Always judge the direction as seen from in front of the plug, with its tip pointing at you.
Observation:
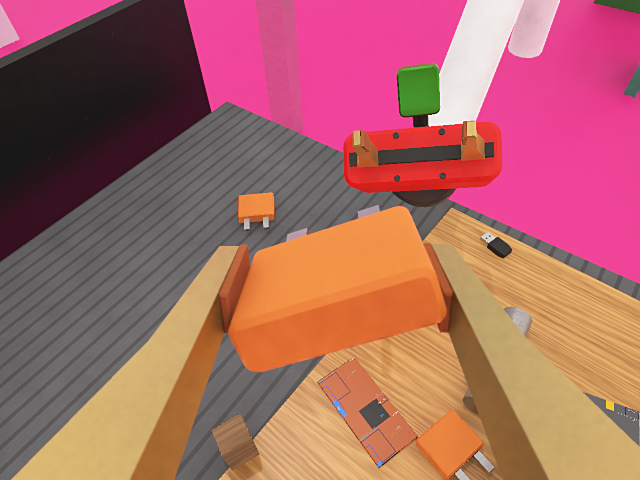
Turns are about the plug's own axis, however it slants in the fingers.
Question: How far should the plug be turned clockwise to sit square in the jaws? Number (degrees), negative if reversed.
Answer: -19
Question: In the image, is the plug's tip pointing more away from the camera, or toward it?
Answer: away
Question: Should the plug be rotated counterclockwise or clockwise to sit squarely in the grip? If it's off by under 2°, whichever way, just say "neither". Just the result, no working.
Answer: counterclockwise
